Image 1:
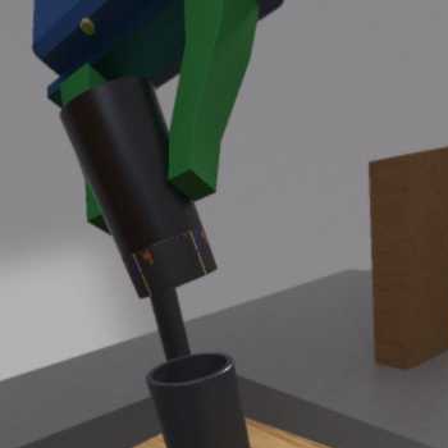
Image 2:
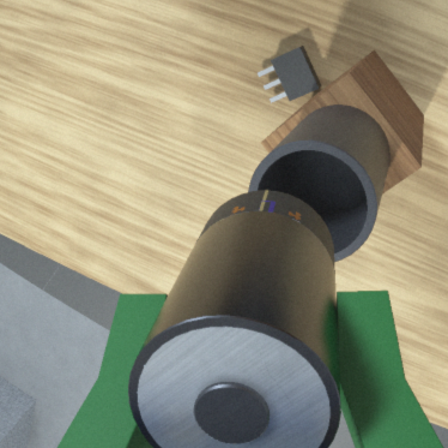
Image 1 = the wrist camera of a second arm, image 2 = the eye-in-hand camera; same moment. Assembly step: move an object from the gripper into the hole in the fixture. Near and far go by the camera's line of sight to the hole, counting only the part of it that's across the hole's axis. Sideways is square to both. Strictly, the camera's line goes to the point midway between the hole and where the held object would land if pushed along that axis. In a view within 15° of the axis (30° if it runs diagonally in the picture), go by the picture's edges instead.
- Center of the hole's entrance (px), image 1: (189, 367)
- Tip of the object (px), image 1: (178, 283)
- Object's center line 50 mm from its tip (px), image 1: (120, 137)
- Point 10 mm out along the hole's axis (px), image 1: (183, 345)
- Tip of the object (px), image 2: (266, 255)
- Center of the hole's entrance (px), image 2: (310, 205)
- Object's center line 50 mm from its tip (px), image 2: (240, 371)
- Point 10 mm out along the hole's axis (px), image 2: (304, 217)
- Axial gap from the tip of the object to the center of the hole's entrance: 0.034 m
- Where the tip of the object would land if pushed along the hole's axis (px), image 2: (296, 206)
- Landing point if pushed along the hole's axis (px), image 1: (198, 367)

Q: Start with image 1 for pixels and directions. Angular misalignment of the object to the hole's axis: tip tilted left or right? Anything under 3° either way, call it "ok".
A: Right

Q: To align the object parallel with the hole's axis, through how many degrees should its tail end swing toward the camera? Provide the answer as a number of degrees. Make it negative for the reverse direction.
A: 5

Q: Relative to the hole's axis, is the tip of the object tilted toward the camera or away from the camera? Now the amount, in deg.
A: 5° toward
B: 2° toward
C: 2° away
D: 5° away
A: A

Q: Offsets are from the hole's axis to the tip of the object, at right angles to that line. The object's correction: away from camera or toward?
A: Away from the camera.

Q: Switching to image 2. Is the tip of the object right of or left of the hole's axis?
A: Left
